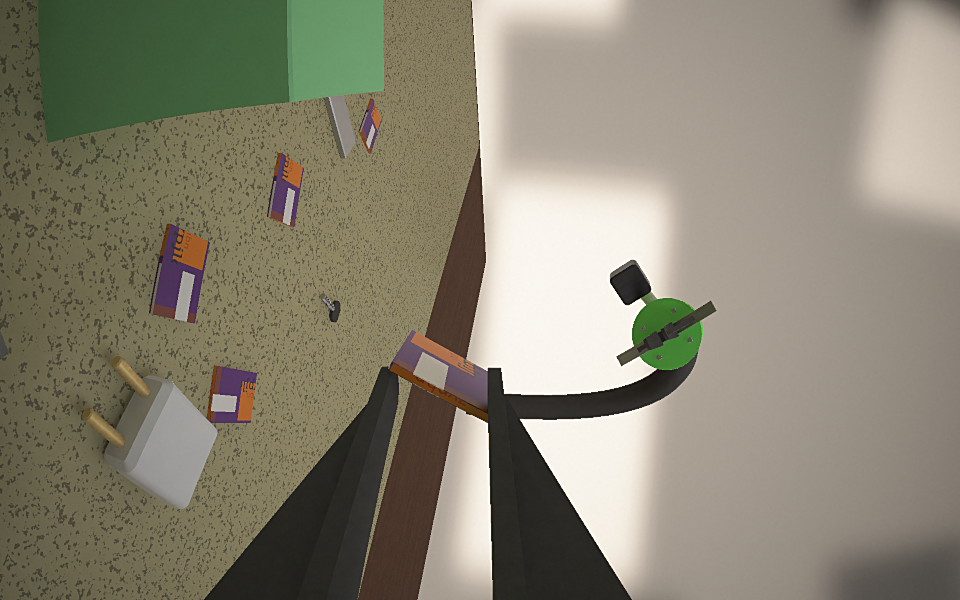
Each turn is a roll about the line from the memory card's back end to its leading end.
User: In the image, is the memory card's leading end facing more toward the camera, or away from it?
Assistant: Away

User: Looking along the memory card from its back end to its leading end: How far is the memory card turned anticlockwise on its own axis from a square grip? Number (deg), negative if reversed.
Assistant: -29.5
